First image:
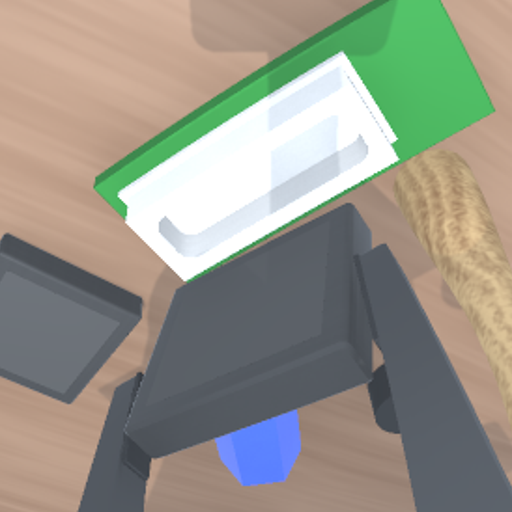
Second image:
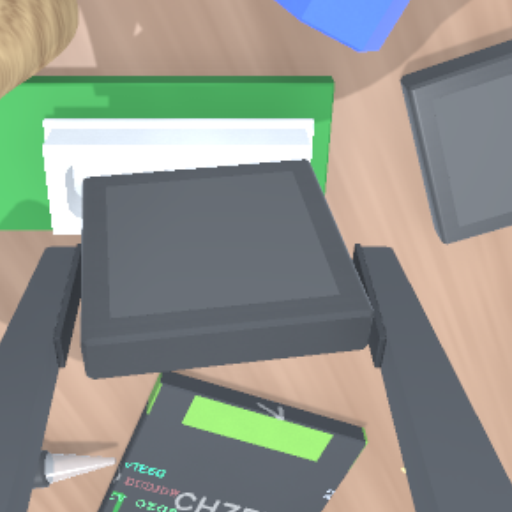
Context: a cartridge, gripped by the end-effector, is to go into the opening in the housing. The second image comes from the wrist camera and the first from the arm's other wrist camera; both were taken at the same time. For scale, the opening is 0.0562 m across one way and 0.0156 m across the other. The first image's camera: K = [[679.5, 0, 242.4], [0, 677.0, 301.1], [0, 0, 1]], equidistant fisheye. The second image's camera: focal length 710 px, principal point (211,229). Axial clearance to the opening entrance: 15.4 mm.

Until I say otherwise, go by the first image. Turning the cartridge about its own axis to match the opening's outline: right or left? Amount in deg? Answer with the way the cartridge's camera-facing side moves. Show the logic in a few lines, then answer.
Across its leading end, its midline runs from (188,302) to (359,218)
Matched to the opening, that would run from (187,300) to (360,219)
So it's rolled about 1° left
So: right, 1°

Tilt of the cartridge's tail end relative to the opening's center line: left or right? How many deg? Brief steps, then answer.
Leading end at (268,262)
30 mm back along its center line: (252,344)
If it were straight, that would be at (282,353)
The difference has a component of 28.8 px left
At about 4.91 px/mm, that's 28.8 / 4.91 = 5.9 mm
Its tail end leans asin(5.9 / 30) = 11° that way, so its leading end points right
So: left, 11°

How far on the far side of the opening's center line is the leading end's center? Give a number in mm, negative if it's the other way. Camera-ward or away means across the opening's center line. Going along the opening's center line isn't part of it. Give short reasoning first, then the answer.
The first image: leading end at (268,262), opening at (260,189)
The second image: leading end at (197,184), opening at (178,191)
Let g be the gap along the axis, d the offset away from the first image's camera, and s the offset to the right in the first image
s ≈ -0.8 mm
In the first image it looks 17.3 mm out along the axis: 0.54 g + 0.84 d = 17.3
In the second image it looks -1.9 mm out along the axis: 0.44 g - 0.84 d - 0.3 s = -1.9
Solving: g = 15.5 mm, d = 10.7 mm
So: 10.7

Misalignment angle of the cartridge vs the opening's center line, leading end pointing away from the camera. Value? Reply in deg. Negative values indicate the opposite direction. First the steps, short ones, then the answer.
Leading end at (268,262)
30 mm back along its center line: (252,344)
If it were straight, that would be at (282,353)
The difference has a component of 10.6 px closer to the camera
At about 3.38 px/mm, that's 10.6 / 3.38 = 3.1 mm
Its tail end leans asin(3.1 / 30) = 6° that way, so its leading end points farther from the camera
So: 6
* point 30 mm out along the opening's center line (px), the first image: (272,266)
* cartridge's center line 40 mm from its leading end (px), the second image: (223,312)
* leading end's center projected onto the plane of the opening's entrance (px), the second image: (198,157)
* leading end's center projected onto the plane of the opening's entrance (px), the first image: (263,224)

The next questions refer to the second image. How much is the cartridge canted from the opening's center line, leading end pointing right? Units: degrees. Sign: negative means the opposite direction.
-8

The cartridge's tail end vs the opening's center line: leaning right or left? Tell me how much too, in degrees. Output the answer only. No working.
right, 8°
